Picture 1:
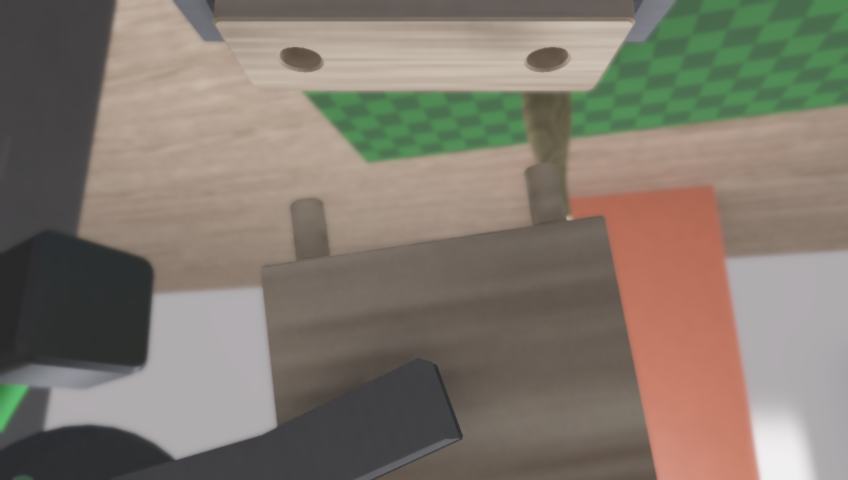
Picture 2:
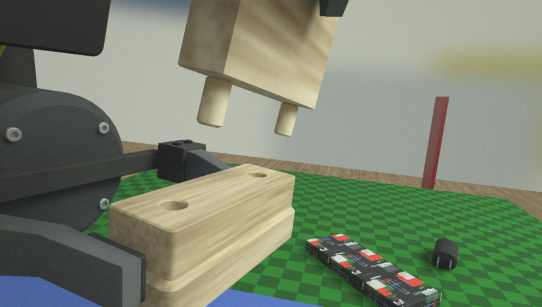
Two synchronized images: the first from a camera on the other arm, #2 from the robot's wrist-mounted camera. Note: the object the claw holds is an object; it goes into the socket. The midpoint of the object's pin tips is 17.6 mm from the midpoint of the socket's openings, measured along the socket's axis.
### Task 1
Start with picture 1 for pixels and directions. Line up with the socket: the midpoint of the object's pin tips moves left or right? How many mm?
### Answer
0.1 mm right
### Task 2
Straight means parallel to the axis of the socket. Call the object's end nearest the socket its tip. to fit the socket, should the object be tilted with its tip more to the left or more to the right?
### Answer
right
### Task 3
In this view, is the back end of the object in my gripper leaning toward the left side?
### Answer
No
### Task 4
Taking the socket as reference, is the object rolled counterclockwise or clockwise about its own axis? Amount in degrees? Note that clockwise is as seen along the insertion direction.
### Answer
1° counterclockwise
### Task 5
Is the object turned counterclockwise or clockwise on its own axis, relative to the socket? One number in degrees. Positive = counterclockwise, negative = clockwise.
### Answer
+1
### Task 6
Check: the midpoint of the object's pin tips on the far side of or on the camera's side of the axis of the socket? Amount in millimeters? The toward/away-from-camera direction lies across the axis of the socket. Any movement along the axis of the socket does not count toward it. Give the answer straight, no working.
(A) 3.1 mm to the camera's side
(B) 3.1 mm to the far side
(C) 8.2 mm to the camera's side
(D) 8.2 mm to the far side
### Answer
D
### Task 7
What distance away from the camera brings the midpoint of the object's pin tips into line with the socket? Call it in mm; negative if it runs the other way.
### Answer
-8.2
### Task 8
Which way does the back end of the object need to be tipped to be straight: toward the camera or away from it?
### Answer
The back end needs to be tipped toward the camera.
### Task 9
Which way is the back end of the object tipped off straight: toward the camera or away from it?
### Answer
The back end is tipped away from the camera.
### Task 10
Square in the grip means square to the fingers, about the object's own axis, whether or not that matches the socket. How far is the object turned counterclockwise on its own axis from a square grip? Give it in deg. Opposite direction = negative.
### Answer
-25
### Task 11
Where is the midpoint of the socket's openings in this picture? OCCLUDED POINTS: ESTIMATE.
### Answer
(423, 60)
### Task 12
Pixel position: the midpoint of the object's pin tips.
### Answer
(423, 183)
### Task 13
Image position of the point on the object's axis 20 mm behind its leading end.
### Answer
(441, 304)
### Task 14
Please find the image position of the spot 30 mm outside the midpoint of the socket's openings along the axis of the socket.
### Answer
(423, 247)
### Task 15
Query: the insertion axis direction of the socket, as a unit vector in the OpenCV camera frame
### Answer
[0.00, -0.98, 0.22]
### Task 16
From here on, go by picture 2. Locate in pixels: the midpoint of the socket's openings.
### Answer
(222, 186)
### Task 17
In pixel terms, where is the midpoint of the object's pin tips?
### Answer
(252, 131)
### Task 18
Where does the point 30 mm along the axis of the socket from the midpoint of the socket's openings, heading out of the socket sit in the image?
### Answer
(231, 80)
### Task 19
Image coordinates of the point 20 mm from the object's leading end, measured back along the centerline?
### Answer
(271, 56)
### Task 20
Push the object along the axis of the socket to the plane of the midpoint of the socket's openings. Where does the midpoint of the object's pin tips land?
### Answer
(245, 194)
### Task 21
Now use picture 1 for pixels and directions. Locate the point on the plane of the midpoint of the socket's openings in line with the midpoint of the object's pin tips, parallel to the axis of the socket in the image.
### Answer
(423, 86)
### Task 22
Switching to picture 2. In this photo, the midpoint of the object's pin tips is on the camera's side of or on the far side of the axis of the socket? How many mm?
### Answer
4.6 mm to the camera's side
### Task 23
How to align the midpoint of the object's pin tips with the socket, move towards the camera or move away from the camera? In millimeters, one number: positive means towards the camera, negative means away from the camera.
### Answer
-4.6
